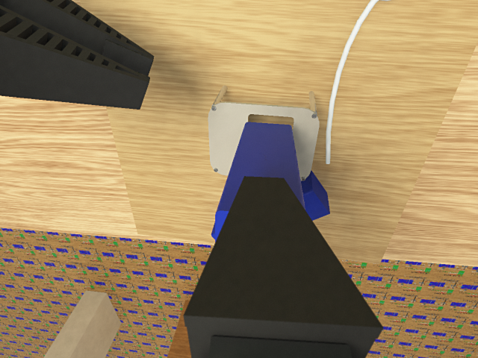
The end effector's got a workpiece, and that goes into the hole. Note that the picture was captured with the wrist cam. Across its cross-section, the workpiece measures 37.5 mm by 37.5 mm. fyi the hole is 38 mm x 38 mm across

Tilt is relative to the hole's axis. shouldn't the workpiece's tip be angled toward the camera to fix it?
yes
